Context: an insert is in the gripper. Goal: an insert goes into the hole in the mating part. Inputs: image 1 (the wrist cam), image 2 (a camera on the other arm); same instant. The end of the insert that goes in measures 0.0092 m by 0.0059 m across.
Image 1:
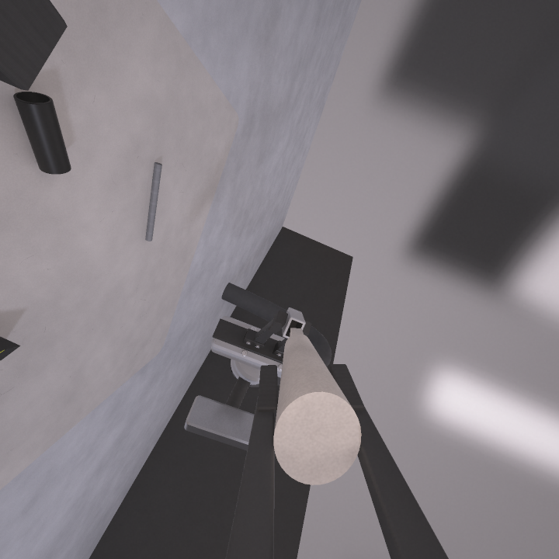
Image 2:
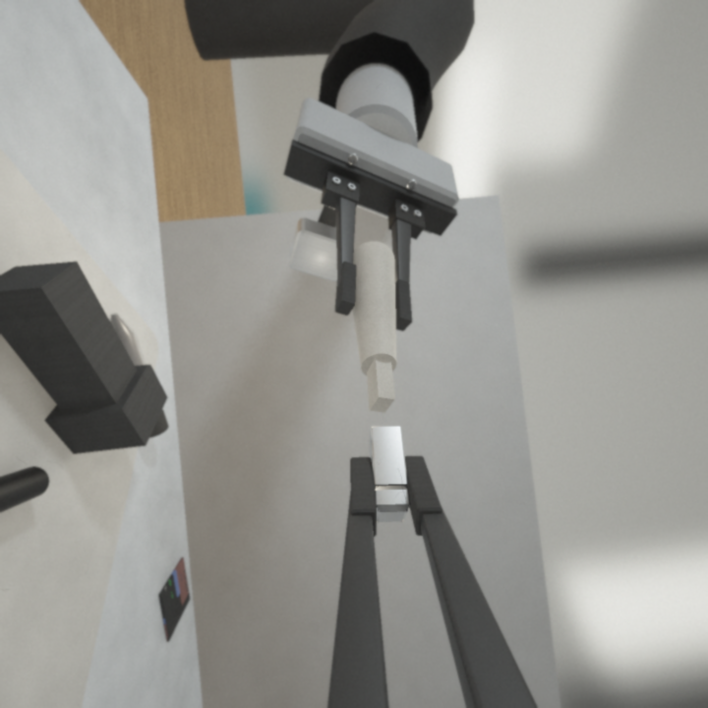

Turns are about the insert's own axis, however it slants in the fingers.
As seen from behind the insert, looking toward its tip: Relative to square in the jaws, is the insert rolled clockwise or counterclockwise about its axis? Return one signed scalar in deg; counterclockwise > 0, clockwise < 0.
-5

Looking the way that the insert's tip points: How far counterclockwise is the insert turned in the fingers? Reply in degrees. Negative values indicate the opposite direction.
-5
